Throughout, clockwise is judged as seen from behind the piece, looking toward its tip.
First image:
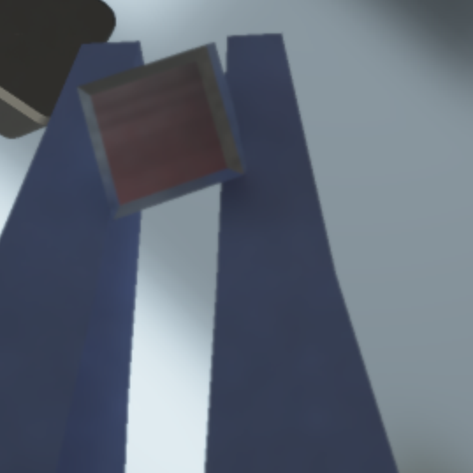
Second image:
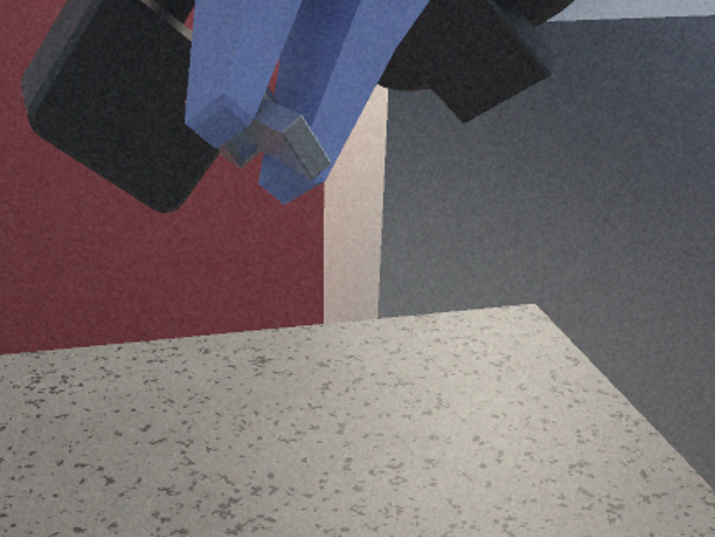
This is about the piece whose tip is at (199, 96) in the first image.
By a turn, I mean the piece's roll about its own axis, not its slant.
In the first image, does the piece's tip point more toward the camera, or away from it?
Away
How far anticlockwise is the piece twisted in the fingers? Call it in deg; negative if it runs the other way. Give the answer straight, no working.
+15
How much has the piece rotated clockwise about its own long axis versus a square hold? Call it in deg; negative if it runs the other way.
-15
